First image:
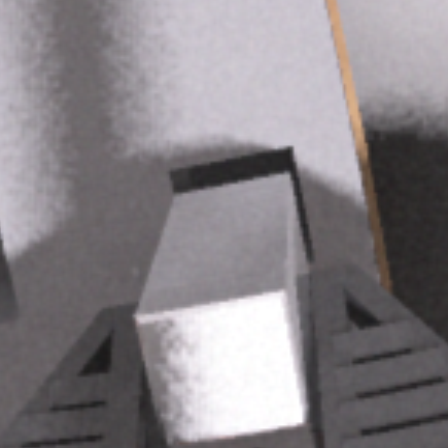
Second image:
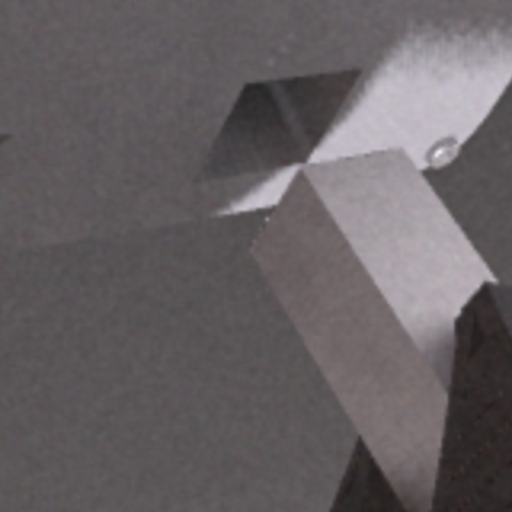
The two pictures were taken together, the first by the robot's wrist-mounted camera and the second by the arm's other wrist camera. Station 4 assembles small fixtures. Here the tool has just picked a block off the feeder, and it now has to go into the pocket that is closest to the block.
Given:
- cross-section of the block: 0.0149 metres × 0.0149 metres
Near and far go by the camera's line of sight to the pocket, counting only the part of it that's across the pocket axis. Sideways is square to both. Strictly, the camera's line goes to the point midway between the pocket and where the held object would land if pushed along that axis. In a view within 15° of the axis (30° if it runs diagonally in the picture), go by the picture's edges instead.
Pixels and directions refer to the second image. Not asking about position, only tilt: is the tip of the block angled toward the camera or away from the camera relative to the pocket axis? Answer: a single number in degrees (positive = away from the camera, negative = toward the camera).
0.0
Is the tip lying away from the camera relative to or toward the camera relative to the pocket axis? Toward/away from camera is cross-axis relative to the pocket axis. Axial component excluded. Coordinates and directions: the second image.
away
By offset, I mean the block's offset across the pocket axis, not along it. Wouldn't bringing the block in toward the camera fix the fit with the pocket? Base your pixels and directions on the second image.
Yes
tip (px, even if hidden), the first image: [243, 236]
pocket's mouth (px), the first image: [242, 217]
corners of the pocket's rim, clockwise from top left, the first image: [168, 170], [292, 145], [315, 262], [193, 285]
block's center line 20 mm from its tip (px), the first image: [235, 294]
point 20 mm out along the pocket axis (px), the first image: [234, 269]
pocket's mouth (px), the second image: [278, 126]
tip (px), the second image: [323, 196]
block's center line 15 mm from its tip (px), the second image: [390, 298]
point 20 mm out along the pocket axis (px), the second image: [363, 257]
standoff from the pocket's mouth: 10.4 mm
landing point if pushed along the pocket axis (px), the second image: [280, 129]
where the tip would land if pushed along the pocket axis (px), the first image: [246, 211]
